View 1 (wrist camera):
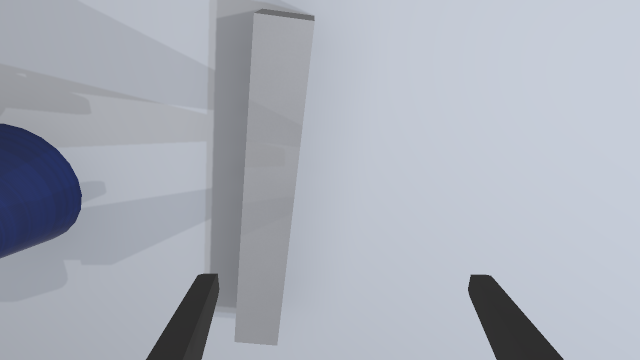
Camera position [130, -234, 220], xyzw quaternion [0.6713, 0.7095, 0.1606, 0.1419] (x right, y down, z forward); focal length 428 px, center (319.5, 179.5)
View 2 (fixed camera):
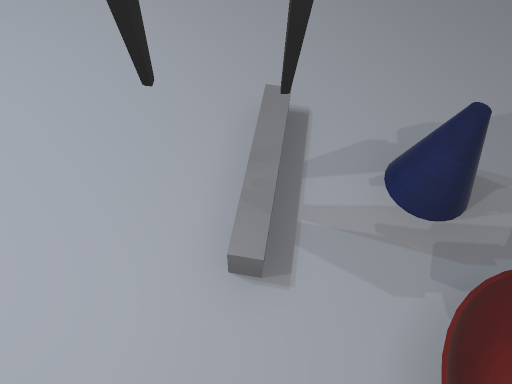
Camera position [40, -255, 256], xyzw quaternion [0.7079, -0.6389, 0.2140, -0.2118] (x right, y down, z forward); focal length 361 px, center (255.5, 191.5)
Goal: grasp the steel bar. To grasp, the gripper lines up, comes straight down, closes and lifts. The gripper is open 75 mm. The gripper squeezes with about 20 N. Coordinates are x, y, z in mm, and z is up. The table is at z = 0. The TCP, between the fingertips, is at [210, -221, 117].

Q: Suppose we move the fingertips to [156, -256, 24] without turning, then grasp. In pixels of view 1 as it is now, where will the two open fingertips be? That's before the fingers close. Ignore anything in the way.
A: [175, 44] and [346, 46]

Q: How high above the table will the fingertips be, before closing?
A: 24 mm

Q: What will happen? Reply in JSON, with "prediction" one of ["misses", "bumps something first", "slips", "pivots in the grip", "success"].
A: {"prediction": "pivots in the grip"}
